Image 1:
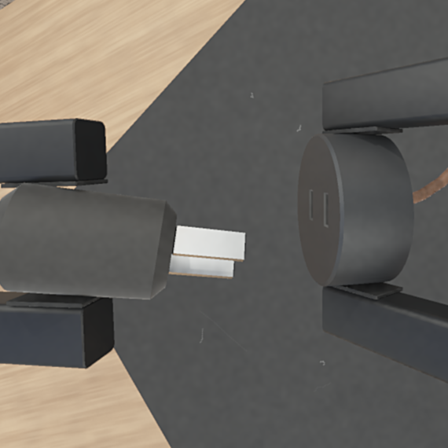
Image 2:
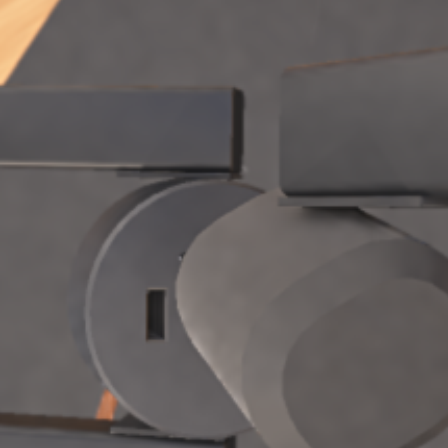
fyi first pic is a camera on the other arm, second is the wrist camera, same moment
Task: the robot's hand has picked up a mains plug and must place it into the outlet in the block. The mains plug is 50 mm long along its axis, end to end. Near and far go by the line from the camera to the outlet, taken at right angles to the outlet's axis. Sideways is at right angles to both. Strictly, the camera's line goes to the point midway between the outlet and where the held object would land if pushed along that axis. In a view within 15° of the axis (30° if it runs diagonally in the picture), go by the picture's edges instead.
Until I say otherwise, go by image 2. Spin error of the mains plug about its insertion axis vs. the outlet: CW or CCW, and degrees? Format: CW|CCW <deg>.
CCW 32
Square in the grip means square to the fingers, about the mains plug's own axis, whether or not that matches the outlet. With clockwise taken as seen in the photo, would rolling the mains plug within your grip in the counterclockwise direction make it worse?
Yes
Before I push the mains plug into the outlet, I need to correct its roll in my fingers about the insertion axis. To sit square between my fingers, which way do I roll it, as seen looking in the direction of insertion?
Clockwise
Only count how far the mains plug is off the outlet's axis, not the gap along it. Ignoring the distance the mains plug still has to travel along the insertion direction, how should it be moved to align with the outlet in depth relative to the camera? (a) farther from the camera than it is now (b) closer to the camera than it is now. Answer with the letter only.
a
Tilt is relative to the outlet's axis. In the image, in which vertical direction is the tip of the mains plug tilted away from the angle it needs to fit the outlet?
Up
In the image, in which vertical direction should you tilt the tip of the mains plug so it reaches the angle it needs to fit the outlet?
Down
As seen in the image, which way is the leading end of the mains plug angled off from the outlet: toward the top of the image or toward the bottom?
top
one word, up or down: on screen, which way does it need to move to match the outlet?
down
